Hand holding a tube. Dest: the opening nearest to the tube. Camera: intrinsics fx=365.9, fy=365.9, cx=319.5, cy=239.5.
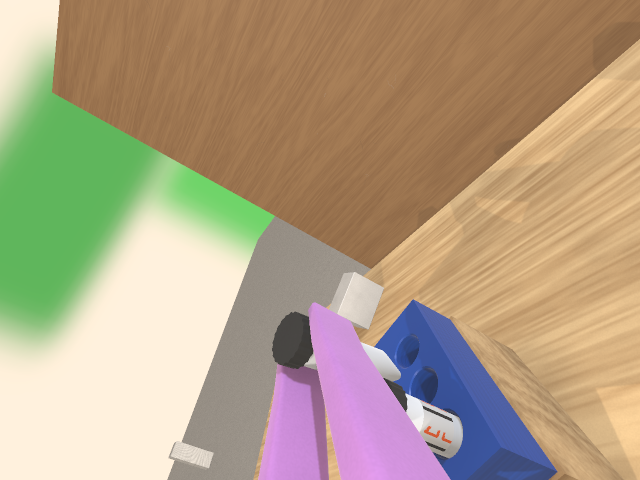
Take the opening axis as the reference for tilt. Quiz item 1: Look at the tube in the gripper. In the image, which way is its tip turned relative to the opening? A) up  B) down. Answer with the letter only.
A
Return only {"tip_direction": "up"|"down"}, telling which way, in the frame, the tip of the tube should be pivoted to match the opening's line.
{"tip_direction": "down"}
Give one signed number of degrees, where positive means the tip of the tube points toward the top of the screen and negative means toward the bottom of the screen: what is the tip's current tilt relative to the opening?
4
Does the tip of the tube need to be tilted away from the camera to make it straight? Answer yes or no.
no
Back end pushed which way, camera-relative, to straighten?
Away from the camera.
